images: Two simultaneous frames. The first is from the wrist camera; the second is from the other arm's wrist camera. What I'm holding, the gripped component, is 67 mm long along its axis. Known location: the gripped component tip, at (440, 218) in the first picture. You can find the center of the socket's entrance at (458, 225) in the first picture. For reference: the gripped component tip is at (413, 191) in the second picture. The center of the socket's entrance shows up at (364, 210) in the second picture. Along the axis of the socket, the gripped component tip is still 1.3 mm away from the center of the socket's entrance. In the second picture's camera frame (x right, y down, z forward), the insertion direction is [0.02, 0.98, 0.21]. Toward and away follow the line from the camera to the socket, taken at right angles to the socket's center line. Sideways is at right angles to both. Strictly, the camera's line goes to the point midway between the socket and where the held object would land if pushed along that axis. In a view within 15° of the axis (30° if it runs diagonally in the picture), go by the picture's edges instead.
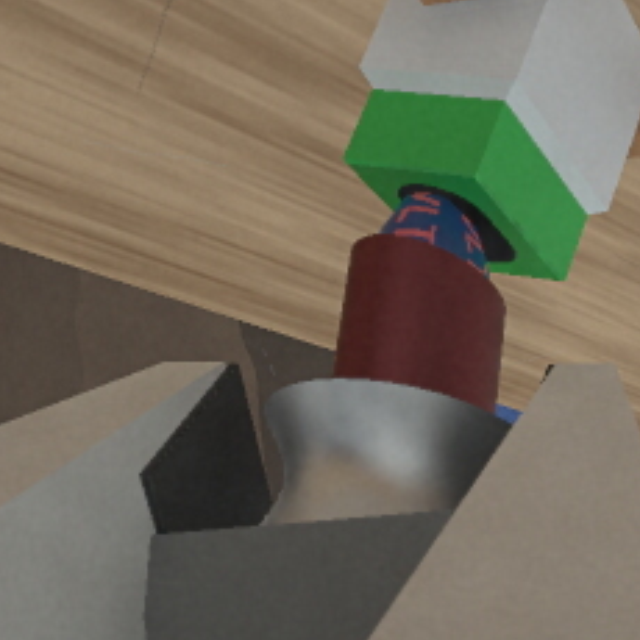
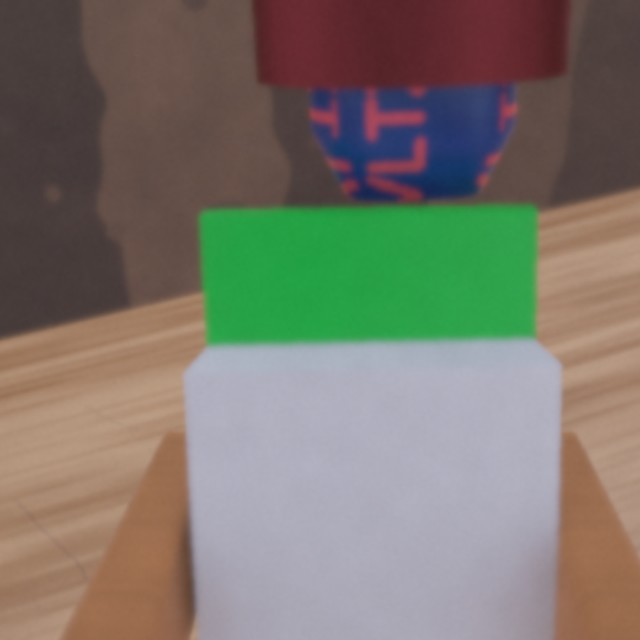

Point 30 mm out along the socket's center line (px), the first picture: (364, 468)
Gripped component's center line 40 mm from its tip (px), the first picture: (396, 566)
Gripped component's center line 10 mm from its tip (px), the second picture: (413, 54)
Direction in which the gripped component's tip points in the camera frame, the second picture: [0.02, 0.90, 0.44]
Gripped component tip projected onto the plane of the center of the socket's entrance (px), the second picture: (413, 209)
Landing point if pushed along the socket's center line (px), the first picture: (444, 208)
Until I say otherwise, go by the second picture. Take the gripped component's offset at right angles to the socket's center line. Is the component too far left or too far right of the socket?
right
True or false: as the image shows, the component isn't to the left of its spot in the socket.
True
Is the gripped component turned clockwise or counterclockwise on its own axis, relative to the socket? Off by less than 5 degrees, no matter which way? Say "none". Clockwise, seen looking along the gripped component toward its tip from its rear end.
none
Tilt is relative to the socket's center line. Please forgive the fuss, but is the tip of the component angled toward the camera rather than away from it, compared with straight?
No
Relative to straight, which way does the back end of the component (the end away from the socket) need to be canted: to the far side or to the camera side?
Far side
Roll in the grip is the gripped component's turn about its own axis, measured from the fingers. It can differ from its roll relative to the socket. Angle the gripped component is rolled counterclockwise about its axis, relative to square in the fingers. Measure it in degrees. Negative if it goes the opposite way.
+15
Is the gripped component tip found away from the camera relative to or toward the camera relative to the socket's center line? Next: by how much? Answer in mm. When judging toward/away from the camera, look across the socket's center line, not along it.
Away, 0.1 mm
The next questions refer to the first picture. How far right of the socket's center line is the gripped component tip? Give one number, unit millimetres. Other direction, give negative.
-2.2
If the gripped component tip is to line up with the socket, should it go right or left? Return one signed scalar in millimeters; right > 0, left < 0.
+2.2
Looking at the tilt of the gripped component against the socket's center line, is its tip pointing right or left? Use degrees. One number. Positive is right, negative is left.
-12
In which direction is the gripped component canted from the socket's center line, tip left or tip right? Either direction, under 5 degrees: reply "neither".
Left
